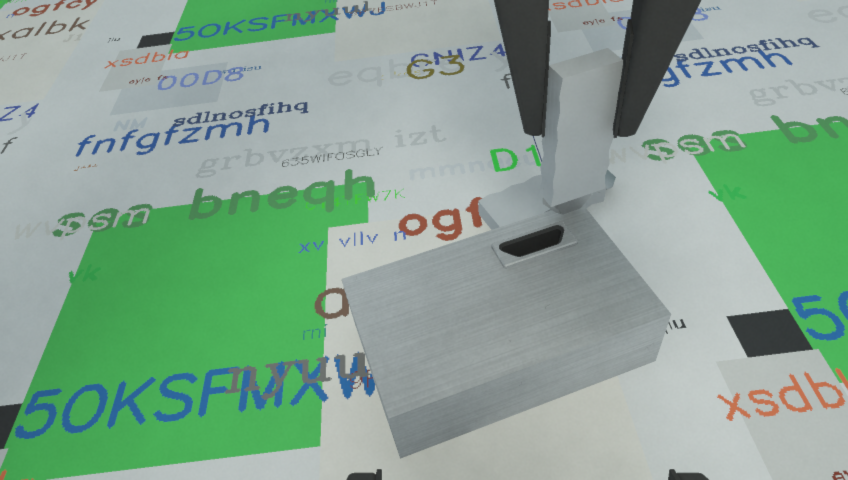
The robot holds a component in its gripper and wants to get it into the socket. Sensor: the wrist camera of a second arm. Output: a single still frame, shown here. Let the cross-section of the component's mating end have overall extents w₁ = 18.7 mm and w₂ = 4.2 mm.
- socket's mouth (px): (534, 242)
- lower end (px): (569, 209)
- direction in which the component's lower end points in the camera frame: [0.09, 0.68, 0.72]
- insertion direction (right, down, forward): [0.09, 0.68, 0.72]
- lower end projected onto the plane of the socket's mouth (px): (569, 209)
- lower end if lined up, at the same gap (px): (534, 241)
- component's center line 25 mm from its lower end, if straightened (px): (576, 149)
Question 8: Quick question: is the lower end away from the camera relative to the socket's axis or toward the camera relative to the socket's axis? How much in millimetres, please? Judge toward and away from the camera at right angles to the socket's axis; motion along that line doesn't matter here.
16 mm away
